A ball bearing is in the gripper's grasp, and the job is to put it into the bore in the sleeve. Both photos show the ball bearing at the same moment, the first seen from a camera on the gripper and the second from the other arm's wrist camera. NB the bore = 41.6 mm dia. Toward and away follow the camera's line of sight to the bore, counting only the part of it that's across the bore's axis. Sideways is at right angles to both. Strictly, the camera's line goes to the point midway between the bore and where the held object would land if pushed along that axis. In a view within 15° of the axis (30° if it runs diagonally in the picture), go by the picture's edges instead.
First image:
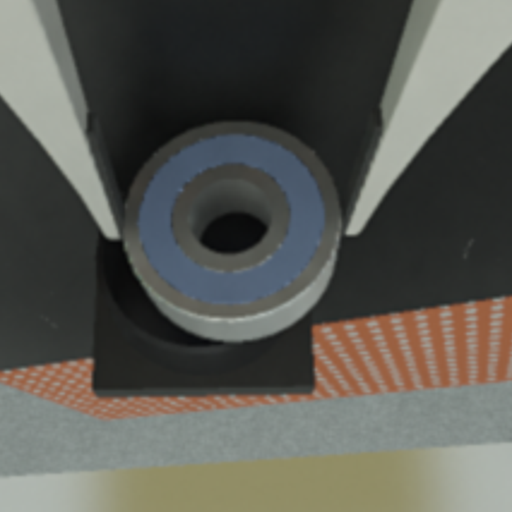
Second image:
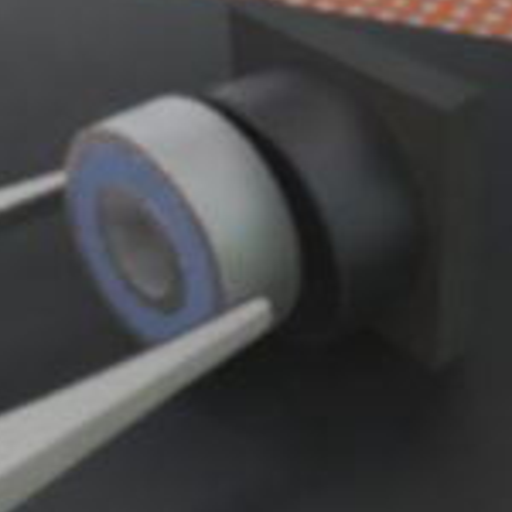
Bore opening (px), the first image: (200, 254)
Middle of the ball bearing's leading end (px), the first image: (235, 245)
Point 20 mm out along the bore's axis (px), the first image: (196, 205)
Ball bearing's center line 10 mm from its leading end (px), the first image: (231, 224)
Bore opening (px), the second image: (251, 228)
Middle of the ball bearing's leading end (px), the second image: (207, 216)
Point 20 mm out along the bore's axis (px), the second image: (142, 281)
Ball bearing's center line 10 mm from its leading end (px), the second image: (158, 241)
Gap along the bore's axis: 3 mm
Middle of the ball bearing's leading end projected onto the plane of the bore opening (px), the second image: (222, 209)
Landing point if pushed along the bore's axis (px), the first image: (235, 252)
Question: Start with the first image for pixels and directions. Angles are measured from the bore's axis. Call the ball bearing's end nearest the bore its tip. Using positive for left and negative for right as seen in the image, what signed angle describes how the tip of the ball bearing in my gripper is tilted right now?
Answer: -5°
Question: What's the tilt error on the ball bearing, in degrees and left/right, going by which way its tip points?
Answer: 5° right
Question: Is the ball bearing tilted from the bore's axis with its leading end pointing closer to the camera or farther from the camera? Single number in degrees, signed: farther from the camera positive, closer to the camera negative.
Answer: 3
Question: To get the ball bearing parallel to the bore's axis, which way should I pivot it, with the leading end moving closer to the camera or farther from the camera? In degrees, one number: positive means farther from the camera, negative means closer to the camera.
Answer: -3
